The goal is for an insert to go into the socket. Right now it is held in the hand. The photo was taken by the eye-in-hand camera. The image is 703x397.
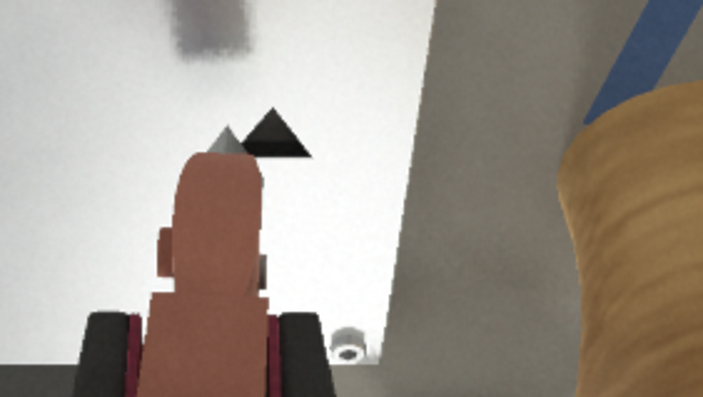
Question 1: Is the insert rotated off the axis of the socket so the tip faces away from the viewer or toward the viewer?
away

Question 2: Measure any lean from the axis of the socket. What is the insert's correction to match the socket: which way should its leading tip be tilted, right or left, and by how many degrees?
Left, 3 degrees

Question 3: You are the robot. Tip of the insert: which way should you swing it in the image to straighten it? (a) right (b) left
b

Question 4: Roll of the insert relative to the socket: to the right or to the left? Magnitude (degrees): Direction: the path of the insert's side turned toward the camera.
0°

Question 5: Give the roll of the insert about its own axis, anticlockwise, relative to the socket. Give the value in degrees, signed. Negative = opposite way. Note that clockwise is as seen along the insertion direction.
0

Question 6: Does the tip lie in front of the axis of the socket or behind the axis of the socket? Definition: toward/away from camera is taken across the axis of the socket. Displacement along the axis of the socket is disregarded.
in front

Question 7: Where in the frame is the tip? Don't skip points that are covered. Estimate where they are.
(227, 157)

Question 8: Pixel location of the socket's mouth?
(271, 141)

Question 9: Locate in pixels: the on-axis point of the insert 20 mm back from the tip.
(216, 272)

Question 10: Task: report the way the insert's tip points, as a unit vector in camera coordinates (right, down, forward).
[0.06, -0.61, 0.79]

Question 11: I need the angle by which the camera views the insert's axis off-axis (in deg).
39

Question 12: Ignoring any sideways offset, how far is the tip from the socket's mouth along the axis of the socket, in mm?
6.5 mm

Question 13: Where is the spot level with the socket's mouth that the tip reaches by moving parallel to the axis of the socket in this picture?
(226, 117)

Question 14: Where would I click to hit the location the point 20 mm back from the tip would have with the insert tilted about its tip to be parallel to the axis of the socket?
(227, 293)
